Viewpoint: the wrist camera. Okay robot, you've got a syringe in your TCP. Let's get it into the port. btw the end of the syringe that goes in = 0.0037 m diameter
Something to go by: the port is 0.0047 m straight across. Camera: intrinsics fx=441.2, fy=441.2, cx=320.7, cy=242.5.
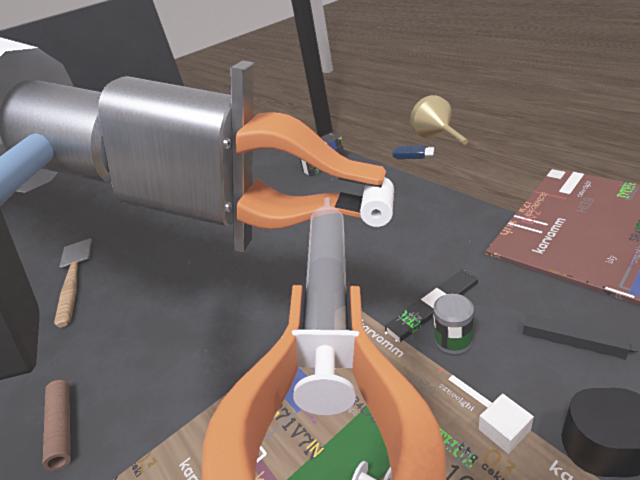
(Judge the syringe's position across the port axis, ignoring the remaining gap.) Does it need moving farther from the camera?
Yes.
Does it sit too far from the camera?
No.
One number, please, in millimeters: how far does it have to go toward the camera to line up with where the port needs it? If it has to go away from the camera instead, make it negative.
-4.4 mm
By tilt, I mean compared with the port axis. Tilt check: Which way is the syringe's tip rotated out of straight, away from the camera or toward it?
The tip is rotated 2° toward the camera.
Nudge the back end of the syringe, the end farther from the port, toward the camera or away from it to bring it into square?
Toward the camera
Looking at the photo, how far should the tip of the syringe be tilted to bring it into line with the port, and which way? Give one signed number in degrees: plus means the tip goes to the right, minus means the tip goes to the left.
9°
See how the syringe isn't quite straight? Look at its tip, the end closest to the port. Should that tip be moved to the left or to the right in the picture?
Right
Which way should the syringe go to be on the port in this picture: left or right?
right
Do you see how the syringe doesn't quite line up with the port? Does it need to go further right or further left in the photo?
It needs to go further right.
